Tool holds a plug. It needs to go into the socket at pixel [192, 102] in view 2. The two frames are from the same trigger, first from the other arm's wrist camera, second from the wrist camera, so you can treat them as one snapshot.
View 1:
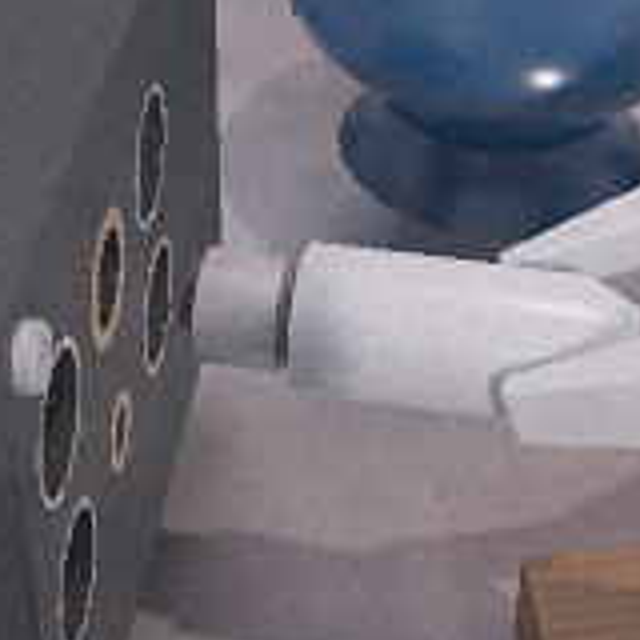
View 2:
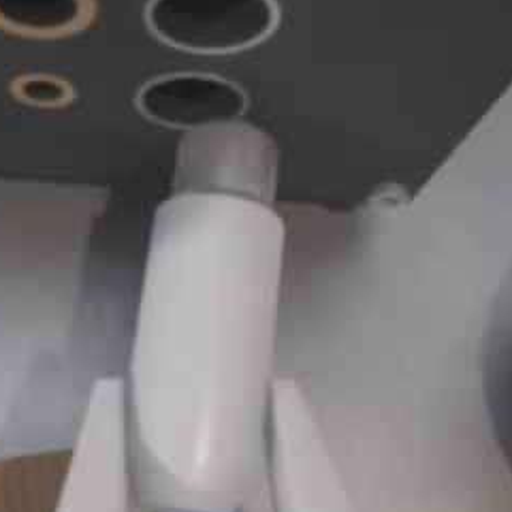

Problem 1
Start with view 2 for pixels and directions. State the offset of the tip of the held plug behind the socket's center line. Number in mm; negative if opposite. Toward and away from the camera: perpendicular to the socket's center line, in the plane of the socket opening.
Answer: 5.0
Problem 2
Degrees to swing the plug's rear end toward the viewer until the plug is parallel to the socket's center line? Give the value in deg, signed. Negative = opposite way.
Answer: -2
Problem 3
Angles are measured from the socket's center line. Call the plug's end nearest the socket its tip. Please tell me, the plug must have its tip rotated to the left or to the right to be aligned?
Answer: To the left.
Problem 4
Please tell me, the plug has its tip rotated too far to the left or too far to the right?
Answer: Too far to the right.
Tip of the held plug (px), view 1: (191, 302)
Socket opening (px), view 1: (158, 305)
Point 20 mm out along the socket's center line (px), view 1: (328, 321)
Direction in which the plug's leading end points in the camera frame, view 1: [-0.98, -0.13, 0.16]
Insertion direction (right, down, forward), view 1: [-0.99, -0.10, 0.07]
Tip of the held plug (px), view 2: (230, 135)
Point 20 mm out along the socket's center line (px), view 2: (185, 233)
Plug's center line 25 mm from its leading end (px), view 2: (209, 296)
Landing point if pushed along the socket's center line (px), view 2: (230, 119)
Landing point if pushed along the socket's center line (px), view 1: (170, 300)
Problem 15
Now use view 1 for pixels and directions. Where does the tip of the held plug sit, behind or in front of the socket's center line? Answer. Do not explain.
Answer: Behind
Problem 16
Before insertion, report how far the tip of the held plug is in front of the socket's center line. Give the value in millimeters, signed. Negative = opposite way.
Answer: -7.5
